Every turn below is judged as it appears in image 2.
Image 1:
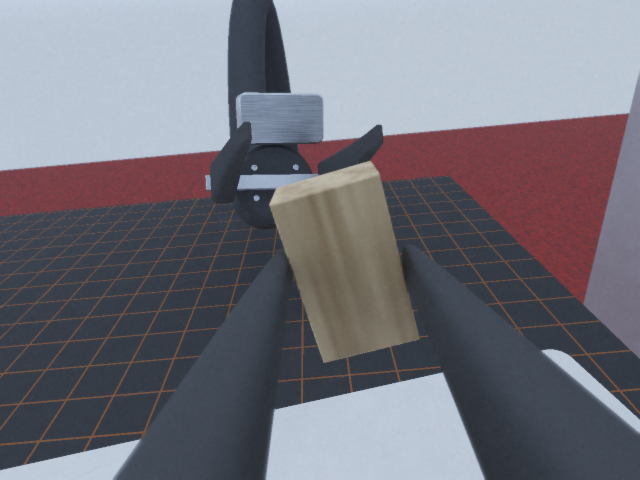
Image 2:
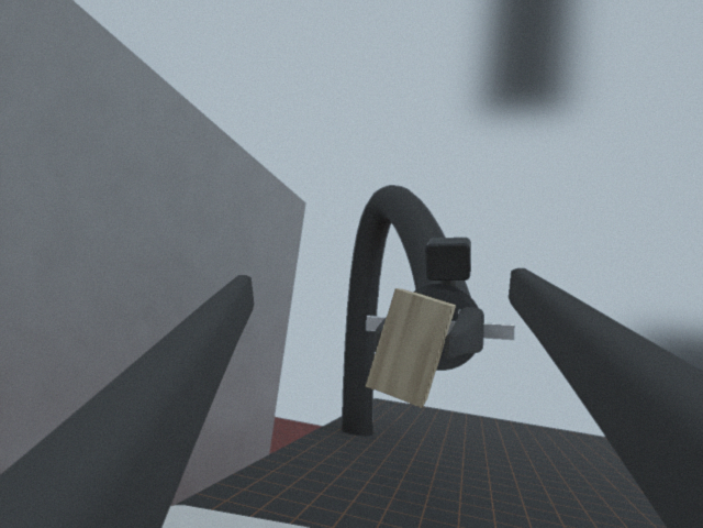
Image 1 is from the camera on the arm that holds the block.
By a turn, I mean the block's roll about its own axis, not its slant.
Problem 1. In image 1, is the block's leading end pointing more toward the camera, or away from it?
Away
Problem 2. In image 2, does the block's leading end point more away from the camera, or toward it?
Toward
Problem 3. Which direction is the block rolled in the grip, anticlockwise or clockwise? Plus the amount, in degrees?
14.8° clockwise
